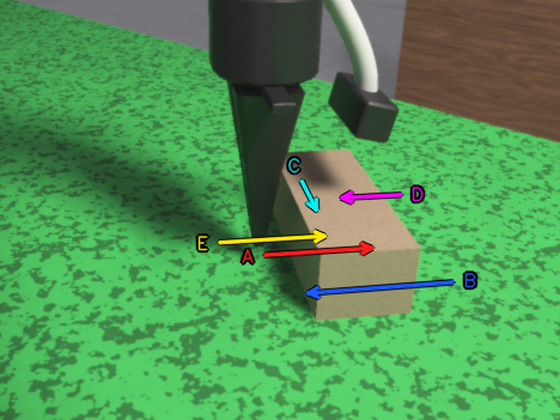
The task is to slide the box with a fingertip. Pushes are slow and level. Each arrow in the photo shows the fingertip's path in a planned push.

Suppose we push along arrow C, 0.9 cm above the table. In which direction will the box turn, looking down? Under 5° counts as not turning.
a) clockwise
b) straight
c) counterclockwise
b
